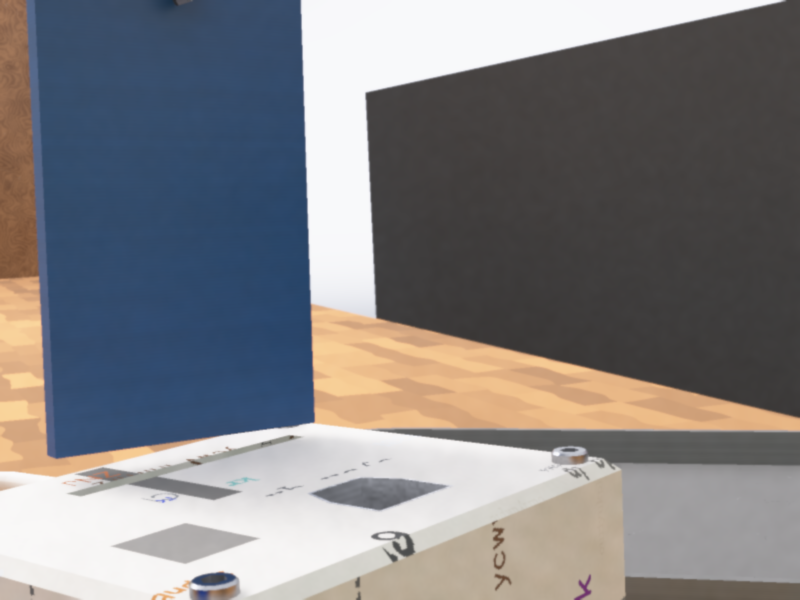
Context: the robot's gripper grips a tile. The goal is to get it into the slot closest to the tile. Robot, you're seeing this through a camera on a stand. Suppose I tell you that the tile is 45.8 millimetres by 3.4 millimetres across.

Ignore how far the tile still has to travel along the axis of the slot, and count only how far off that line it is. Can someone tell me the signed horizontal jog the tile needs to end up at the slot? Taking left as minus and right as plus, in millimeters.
+0.6 mm
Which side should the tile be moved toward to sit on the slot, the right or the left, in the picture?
right
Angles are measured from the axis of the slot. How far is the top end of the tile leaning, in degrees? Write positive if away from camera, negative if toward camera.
+2°
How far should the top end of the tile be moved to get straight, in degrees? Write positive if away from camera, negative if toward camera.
-2°
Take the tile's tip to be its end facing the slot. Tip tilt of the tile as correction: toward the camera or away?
As correction, the tip should be tilted 2° away from the camera.
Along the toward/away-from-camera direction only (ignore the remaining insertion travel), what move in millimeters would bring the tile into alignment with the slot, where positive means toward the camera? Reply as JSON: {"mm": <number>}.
{"mm": 4.9}
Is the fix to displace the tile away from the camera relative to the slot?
No
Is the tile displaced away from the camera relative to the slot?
Yes
